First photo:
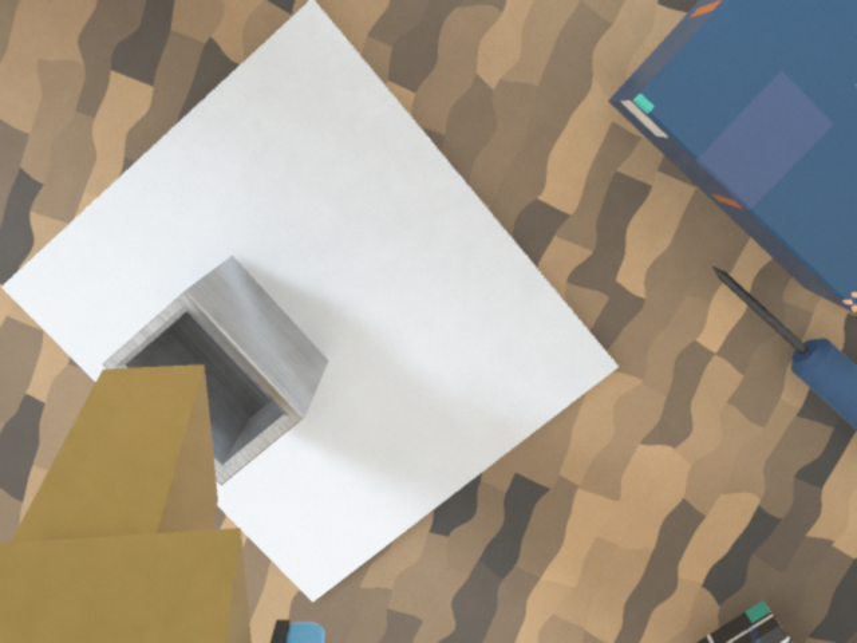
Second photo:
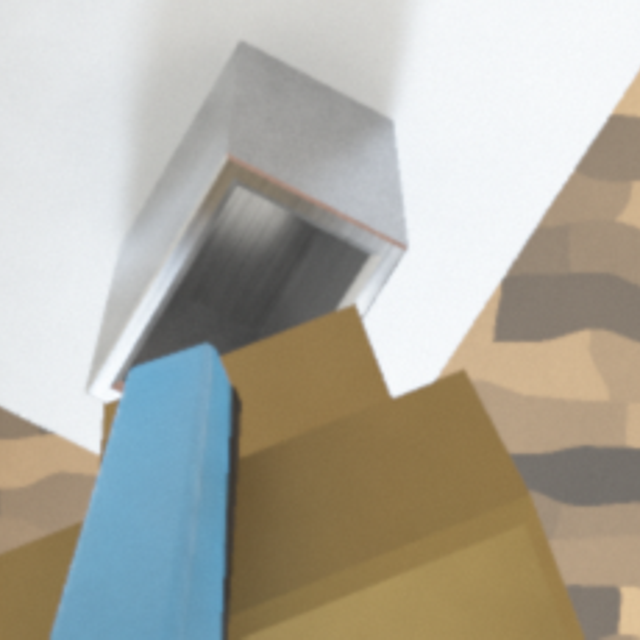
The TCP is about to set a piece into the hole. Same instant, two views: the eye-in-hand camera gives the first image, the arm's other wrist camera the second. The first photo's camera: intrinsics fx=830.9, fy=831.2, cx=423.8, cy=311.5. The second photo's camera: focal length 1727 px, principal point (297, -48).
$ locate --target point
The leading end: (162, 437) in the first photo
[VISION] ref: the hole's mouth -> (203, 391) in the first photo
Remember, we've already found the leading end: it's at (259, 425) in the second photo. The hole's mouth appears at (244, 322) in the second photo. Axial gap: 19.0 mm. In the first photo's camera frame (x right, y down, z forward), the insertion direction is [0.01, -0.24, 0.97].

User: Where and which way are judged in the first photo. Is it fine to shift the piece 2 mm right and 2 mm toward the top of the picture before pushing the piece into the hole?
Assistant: Not yet. Tilt the piece's rear end 7.4 deg left and 8.6 deg toward the top of the picture, pivoting on its leading end. Roll it 40.4 deg counterclockwise, as seen from its rear end. Then make that move, and push it straight in.
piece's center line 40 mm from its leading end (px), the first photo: (109, 600)
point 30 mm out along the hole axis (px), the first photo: (152, 454)
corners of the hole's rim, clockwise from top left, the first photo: (122, 366), (184, 312), (283, 416), (221, 467)
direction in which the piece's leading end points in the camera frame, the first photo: [-0.12, -0.38, 0.92]
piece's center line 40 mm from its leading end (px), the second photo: (292, 622)
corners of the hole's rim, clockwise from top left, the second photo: (237, 189), (371, 258), (250, 449), (120, 384)
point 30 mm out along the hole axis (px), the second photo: (232, 477)
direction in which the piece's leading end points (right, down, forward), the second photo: [-0.09, -0.11, 0.99]
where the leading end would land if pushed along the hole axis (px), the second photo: (264, 333)
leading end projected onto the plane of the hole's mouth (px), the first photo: (193, 399)
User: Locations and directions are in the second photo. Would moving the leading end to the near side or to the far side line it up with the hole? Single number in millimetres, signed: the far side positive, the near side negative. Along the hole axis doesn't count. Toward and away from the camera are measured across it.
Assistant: -1
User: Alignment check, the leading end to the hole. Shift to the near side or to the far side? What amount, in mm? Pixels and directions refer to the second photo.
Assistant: near side, 1 mm
